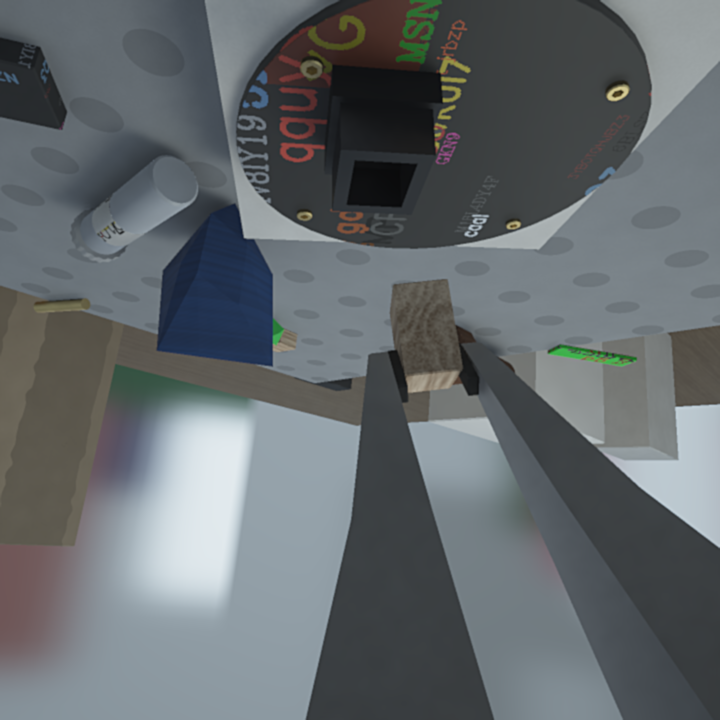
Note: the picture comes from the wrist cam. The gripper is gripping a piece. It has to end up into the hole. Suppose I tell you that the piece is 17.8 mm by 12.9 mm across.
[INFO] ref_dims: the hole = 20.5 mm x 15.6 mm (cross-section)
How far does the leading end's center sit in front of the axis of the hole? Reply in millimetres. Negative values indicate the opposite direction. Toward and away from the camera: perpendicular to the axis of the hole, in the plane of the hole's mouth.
-1
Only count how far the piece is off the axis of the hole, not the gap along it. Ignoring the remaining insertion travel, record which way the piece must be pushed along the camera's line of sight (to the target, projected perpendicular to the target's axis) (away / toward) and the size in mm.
Toward, 1 mm
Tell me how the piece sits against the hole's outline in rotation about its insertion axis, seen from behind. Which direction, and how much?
Counterclockwise, 8 degrees
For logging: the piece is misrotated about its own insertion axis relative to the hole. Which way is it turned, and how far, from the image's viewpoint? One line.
counterclockwise 8 degrees
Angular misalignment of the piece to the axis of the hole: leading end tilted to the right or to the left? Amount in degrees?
Left, 5°
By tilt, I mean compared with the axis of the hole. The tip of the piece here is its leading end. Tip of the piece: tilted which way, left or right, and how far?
5° to the left
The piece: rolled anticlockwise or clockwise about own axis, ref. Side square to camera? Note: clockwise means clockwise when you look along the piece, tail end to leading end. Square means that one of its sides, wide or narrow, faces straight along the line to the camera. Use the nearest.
Clockwise
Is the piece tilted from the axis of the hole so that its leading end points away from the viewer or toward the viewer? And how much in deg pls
Away, 1°
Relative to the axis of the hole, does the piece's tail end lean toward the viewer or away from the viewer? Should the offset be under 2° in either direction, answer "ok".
ok
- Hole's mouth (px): (379, 185)
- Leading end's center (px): (416, 295)
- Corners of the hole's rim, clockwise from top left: (354, 160), (417, 163), (401, 207), (346, 205)
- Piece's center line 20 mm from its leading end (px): (428, 373)
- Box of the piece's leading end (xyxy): [389, 277, 447, 311]
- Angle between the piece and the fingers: 48°
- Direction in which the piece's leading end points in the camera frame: [-0.11, -0.95, 0.28]
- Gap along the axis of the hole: 31 mm
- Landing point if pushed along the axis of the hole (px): (411, 185)
